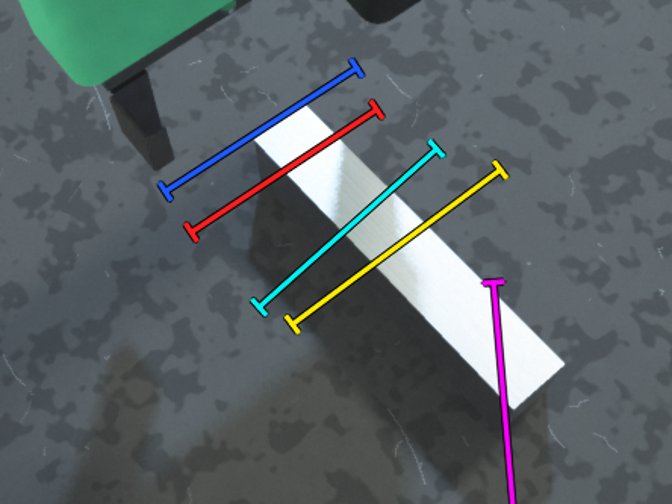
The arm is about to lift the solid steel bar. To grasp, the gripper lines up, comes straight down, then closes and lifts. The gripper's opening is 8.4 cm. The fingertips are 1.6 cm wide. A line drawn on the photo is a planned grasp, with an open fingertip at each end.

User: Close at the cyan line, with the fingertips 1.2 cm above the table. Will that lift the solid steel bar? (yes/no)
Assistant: yes
